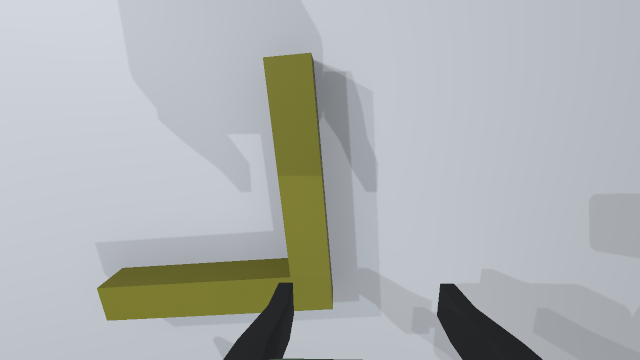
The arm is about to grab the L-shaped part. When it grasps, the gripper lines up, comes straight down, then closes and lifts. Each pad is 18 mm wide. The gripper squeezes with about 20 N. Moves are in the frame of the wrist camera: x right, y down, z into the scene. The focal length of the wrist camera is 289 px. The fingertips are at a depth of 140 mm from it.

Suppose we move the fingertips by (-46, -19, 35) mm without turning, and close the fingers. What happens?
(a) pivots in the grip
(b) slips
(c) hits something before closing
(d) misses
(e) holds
e

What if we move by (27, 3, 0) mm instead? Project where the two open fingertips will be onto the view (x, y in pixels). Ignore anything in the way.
(348, 305) and (494, 306)

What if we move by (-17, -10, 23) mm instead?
(266, 264) and (390, 265)

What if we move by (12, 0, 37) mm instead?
(318, 274) and (433, 274)

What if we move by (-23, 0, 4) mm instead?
(248, 295) and (389, 297)

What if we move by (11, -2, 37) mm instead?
(316, 271) and (431, 272)

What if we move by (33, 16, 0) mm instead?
(360, 332) and (506, 334)
